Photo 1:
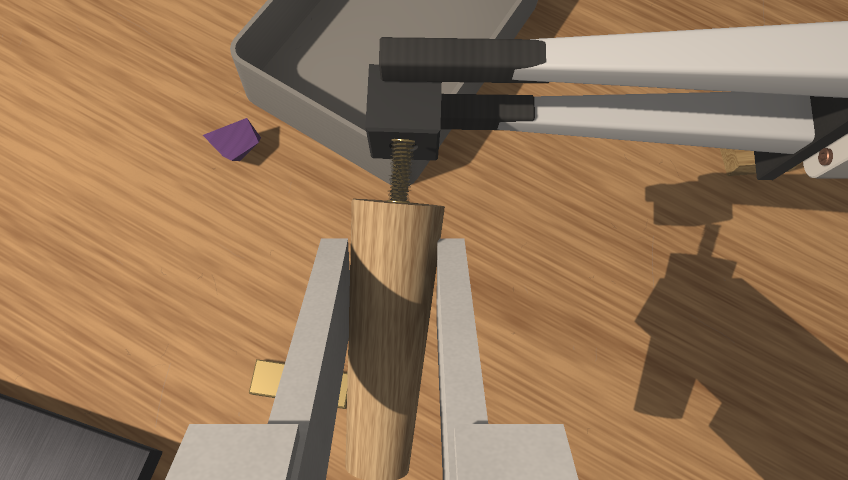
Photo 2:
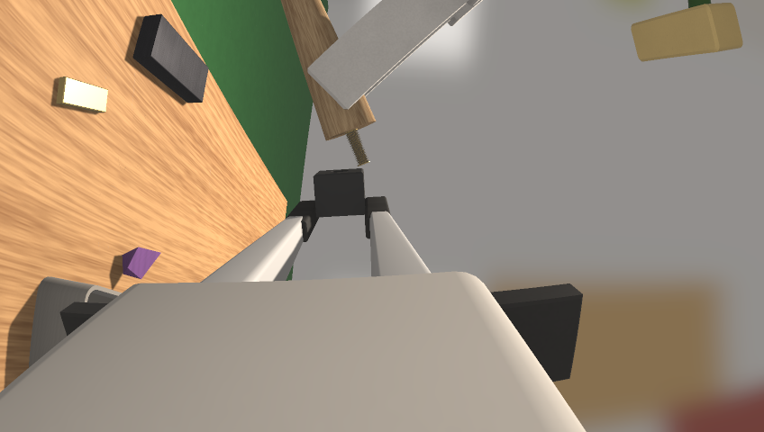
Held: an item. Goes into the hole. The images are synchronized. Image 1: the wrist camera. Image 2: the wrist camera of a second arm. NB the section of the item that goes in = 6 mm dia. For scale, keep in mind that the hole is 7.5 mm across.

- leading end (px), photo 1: [403, 139]
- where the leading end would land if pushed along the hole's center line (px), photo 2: [364, 169]
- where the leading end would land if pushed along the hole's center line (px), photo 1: [403, 130]

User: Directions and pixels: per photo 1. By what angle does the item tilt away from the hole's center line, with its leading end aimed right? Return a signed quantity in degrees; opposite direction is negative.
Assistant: 2.1

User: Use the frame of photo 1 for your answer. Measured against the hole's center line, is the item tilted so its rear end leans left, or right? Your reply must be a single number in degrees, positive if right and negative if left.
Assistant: -2.1
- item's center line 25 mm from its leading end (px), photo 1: [395, 241]
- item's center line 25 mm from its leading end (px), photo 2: [342, 109]
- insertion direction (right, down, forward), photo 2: [0.05, 0.98, 0.19]

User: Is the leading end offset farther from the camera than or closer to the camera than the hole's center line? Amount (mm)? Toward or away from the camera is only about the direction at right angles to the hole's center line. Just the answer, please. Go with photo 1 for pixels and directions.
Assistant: 10.4 mm closer

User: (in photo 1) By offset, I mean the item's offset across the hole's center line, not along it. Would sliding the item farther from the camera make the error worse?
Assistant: No
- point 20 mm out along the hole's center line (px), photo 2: [337, 124]
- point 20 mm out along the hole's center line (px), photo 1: [400, 220]
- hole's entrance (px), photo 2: [339, 171]

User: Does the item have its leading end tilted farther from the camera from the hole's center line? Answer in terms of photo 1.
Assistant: no
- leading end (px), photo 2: [363, 164]
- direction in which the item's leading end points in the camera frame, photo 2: [0.36, 0.92, 0.14]
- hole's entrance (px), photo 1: [403, 146]
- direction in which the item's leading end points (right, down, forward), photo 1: [0.08, -0.99, -0.07]
